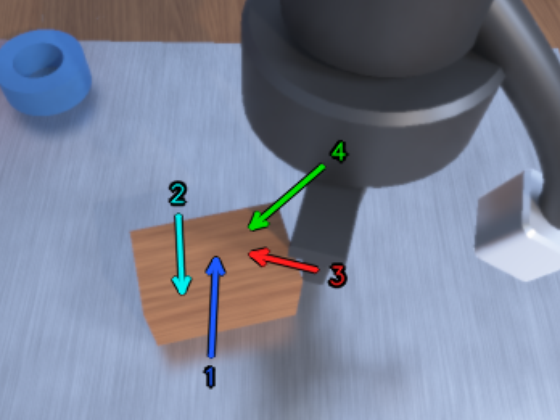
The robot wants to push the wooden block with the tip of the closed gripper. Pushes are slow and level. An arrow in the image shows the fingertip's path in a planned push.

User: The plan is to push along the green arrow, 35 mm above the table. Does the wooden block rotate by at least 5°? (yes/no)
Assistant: no
